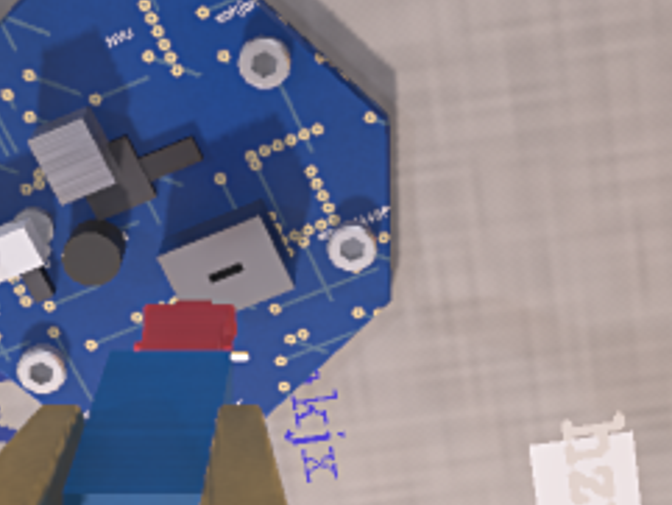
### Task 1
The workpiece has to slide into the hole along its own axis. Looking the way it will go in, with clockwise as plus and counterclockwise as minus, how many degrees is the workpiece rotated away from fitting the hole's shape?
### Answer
+24°

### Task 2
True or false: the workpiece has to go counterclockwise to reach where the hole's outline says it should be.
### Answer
True.

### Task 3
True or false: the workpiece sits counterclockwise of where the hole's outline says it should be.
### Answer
False.

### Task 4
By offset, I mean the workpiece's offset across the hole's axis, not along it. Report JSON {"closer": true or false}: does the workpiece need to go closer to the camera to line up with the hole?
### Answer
{"closer": false}

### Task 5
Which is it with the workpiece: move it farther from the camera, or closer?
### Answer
Move it farther from the camera, 0.9 mm.

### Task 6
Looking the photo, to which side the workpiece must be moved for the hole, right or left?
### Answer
Right

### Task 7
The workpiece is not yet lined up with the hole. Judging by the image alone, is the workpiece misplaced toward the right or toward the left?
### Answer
Toward the left
